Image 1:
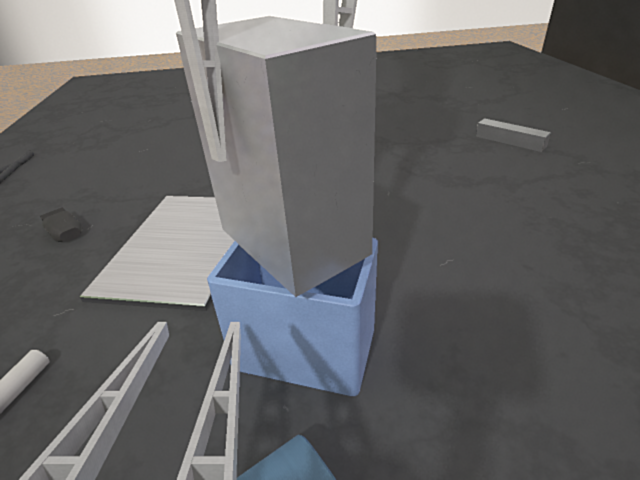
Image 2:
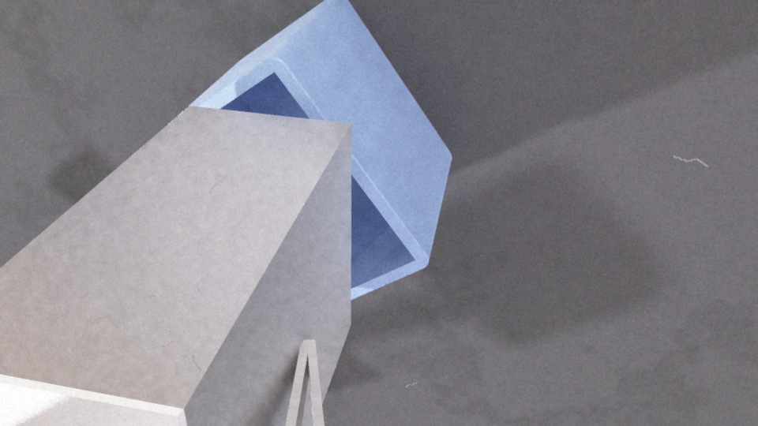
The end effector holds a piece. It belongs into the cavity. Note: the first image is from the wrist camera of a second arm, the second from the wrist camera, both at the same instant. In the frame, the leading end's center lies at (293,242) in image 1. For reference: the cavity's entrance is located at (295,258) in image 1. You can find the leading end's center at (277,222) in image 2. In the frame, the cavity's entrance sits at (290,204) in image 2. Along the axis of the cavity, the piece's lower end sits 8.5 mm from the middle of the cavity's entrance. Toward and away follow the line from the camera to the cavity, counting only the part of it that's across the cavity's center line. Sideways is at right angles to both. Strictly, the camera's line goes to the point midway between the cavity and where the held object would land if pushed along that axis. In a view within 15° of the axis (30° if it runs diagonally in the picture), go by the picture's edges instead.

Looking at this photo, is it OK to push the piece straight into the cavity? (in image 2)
No. Turn the piece 36 degrees counterclockwise, as seen from its tail end. Then slide it straight in.
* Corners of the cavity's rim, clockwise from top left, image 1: (251,226), (370,241), (352,299), (214,277)
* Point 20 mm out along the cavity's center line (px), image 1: (291,218)
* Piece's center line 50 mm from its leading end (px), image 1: (278,122)
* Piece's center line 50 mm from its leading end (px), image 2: (179,378)
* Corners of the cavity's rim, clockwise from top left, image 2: (162,147), (274,71), (415,260), (303,310)
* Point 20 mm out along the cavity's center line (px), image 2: (262,251)
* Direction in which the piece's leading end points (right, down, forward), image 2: [0.20, -0.52, 0.83]
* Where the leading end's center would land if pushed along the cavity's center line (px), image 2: (288,203)
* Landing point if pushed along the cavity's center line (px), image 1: (295,258)
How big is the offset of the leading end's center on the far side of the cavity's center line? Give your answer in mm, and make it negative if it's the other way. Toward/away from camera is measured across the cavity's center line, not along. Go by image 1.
0
